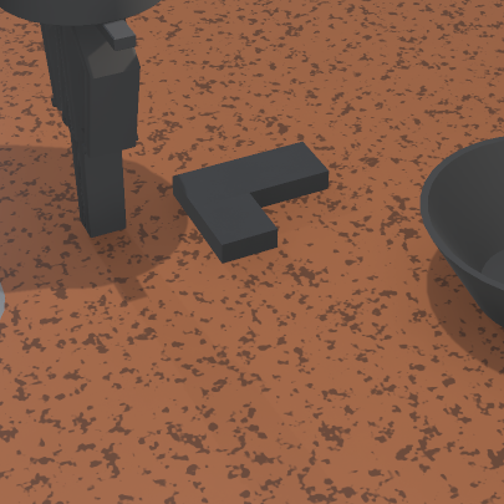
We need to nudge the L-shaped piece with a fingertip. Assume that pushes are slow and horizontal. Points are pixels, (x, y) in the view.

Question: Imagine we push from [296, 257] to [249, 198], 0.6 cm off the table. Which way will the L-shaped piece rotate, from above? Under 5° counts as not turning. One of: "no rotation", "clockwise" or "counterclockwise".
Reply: no rotation
